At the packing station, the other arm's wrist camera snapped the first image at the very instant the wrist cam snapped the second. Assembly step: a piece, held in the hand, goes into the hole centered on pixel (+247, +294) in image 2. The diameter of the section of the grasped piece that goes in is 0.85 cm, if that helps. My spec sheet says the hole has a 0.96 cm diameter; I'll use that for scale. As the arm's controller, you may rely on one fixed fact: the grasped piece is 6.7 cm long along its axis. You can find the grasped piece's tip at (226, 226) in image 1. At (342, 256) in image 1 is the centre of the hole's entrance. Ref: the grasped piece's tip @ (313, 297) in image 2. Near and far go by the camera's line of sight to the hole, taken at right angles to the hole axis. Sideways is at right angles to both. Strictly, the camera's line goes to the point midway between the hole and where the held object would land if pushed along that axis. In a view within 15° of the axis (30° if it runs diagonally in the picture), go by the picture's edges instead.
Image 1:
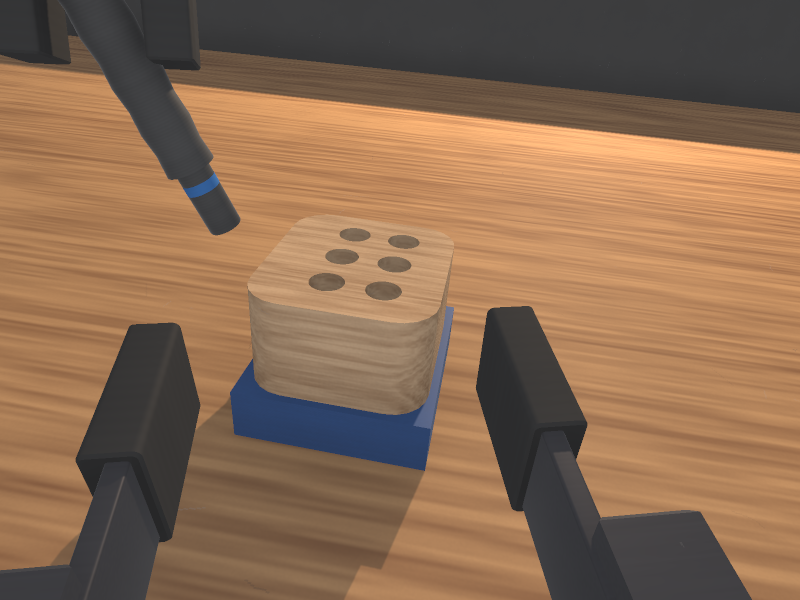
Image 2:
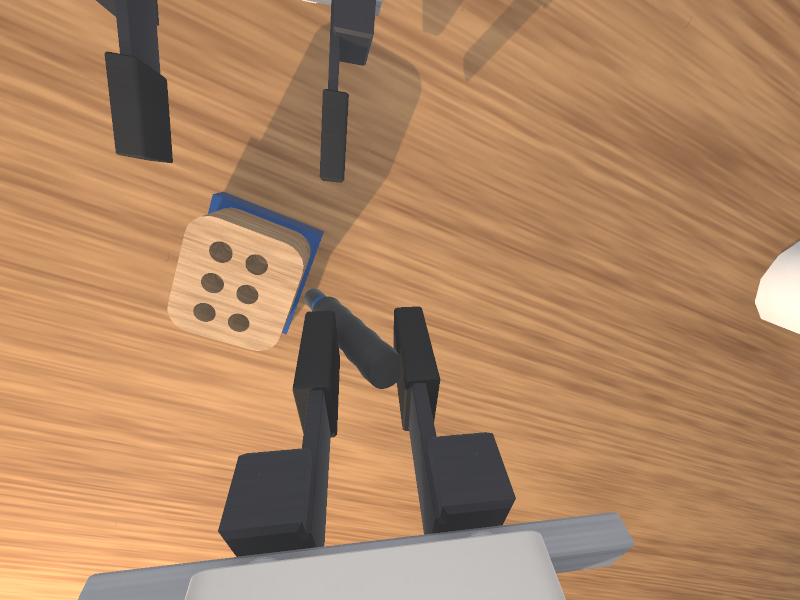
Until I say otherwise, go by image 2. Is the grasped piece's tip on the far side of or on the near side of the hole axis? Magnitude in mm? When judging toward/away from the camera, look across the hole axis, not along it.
17.7 mm to the near side
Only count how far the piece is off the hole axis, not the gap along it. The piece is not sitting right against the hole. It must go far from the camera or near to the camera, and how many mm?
Far from the camera, by 17.7 mm.
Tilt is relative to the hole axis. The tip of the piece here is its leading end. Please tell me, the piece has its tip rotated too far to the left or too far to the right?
Too far to the left.
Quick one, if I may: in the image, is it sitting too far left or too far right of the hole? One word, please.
right
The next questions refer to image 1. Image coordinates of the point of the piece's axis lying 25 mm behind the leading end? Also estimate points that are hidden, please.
(173, 138)
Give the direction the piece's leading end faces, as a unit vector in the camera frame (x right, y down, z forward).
[0.32, 0.76, 0.57]
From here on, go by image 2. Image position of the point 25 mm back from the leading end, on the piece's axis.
(333, 317)
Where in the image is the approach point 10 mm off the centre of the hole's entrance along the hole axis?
(240, 302)
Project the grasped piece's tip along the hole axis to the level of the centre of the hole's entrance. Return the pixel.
(315, 288)
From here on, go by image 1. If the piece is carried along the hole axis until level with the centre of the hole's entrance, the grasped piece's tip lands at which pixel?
(229, 263)
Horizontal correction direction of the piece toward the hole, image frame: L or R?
R
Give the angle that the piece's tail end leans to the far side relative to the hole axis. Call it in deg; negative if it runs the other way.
-1
